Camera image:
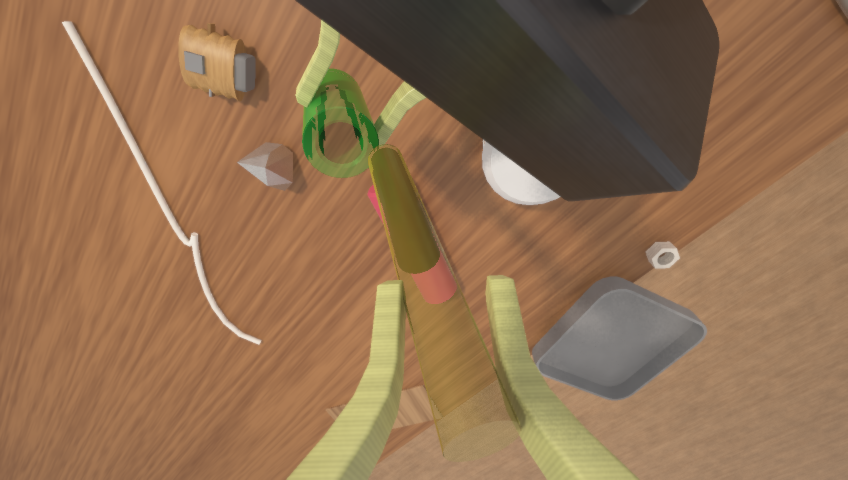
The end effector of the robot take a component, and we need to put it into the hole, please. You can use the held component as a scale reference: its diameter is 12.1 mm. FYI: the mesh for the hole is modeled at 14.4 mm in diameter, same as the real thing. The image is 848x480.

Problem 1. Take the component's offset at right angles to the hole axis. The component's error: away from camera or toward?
Away from the camera.
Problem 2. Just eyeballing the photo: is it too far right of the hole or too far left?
It's too far right.
